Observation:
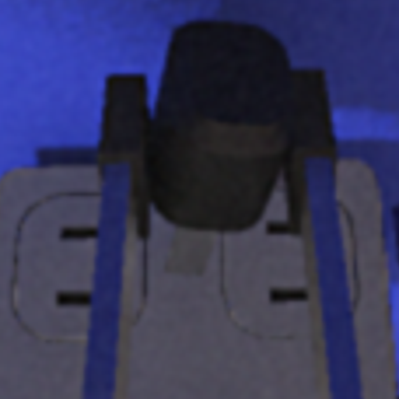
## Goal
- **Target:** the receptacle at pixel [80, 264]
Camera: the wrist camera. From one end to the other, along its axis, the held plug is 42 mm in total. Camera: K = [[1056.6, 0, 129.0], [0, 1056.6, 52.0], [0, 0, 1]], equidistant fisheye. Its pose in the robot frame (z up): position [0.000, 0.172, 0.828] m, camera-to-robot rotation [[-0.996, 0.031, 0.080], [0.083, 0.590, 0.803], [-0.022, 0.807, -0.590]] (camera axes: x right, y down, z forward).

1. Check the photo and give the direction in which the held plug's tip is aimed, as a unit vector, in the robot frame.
[0.21, 0.97, 0.12]
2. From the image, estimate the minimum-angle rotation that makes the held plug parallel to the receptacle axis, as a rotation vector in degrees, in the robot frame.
[-7, 0, 12]
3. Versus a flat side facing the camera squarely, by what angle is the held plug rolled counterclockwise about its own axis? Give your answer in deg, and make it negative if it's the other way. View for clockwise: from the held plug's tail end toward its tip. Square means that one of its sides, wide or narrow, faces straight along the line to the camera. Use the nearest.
+15
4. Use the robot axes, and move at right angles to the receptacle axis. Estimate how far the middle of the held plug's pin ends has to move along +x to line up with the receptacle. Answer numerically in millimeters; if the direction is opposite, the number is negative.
+18.0
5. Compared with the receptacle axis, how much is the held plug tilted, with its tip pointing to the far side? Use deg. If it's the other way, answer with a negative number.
-5
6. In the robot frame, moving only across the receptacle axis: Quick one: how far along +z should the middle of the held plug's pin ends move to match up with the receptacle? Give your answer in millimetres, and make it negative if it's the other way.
+1.0
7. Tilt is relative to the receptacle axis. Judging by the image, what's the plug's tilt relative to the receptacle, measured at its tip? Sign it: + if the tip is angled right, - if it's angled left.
-13°
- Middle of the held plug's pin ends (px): (182, 239)
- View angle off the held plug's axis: 35°
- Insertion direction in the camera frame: [0.08, 0.59, 0.80]
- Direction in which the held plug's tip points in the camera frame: [-0.13, 0.68, 0.72]
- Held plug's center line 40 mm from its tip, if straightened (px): (170, 107)
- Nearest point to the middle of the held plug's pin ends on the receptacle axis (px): (74, 246)
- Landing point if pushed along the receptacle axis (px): (184, 257)
